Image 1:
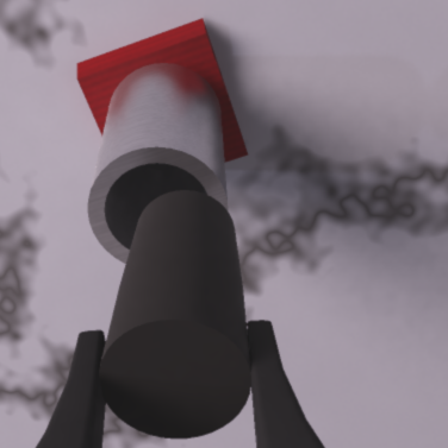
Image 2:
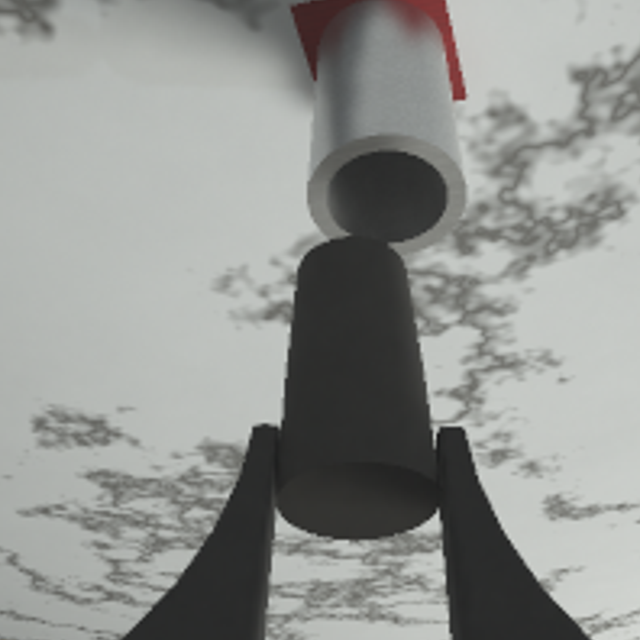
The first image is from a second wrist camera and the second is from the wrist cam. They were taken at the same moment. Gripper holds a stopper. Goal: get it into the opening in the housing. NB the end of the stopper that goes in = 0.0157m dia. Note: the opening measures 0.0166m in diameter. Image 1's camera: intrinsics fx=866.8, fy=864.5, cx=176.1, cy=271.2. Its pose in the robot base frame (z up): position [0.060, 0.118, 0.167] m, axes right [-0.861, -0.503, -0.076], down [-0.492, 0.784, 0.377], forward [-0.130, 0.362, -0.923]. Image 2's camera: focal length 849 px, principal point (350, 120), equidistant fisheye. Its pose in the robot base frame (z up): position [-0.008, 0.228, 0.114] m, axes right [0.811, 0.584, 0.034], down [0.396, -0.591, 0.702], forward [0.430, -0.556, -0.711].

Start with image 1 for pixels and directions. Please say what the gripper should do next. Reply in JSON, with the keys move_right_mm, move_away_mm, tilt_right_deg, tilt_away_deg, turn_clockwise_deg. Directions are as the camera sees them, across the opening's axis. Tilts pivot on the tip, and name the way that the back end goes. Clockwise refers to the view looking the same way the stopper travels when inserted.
{"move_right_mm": -4.3, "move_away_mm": 3.1, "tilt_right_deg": 2, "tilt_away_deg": 0, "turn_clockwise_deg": 0}
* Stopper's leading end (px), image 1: (185, 234)
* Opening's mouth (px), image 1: (157, 211)
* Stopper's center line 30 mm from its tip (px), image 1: (176, 366)
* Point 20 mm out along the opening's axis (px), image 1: (152, 281)
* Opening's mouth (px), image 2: (387, 199)
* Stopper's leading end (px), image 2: (352, 276)
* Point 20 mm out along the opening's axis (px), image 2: (391, 308)
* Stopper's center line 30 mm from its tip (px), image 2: (358, 481)
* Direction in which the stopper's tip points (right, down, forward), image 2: [-0.02, -0.57, 0.82]
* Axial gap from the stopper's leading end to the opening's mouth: 12.3 mm
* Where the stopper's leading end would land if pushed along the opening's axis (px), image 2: (352, 212)
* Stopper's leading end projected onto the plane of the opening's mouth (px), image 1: (186, 195)
